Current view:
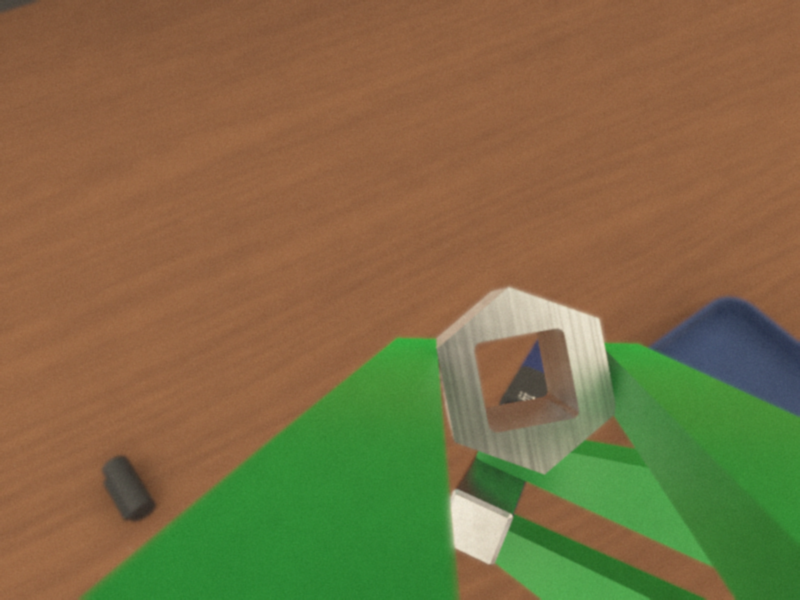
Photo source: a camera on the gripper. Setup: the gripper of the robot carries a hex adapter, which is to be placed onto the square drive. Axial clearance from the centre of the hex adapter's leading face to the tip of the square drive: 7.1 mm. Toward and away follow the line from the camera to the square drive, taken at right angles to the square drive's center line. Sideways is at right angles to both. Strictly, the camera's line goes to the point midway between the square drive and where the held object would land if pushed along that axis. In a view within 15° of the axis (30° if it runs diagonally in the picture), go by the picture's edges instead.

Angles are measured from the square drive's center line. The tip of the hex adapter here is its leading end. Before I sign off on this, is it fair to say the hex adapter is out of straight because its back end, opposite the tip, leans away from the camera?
No
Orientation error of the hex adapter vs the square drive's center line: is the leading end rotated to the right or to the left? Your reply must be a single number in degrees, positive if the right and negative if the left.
-10.1
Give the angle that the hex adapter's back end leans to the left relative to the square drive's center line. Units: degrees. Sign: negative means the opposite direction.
-10.1
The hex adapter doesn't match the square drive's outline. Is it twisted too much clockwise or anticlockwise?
anticlockwise
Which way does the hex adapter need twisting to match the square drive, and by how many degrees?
Clockwise, 30.5°
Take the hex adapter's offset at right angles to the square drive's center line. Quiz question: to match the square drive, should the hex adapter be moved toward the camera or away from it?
Away from it
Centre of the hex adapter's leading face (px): x=505, y=366
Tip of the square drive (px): x=472, y=529
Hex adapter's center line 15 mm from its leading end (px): x=516, y=374
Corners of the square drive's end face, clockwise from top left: x=455, y=494, x=508, y=518, x=489, y=564, x=439, y=540
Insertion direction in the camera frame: [0.33, -0.19, 0.93]
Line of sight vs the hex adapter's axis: 8.2°
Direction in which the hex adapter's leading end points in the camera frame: [0.03, 0.02, 1.00]
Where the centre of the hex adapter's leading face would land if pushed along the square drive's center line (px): x=512, y=355
